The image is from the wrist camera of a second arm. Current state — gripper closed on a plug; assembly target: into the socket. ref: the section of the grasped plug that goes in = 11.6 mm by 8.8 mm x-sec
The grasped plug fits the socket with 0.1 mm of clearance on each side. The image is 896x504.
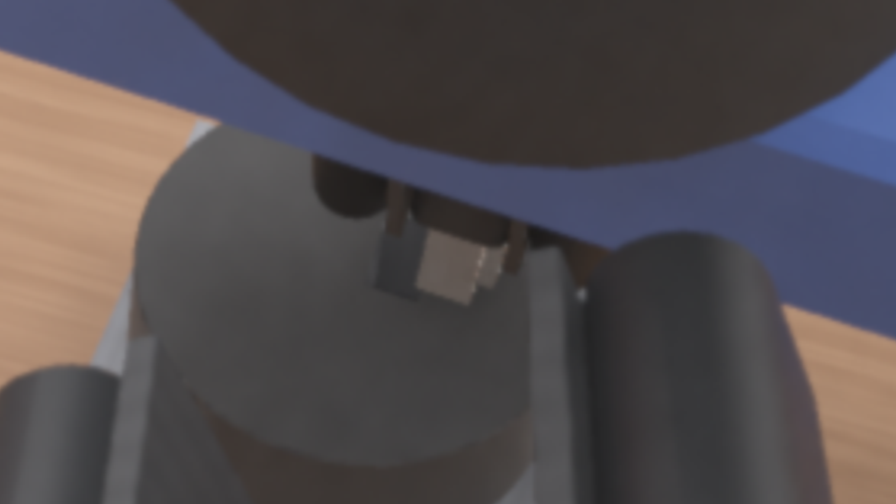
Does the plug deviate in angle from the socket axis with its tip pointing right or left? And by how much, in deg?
Left, 1°
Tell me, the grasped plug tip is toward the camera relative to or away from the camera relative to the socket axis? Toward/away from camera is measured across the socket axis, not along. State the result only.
Toward
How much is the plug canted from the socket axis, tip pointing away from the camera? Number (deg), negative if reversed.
+1
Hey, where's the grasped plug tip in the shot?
(454, 259)
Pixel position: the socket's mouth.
(402, 255)
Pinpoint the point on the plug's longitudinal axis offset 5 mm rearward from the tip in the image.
(461, 234)
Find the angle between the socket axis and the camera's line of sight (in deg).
38°
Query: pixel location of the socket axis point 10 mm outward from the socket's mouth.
(412, 203)
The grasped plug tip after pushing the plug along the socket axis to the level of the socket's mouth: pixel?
(451, 272)
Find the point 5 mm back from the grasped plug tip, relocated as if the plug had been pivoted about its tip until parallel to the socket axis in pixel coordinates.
(460, 233)
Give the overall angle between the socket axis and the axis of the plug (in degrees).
2°
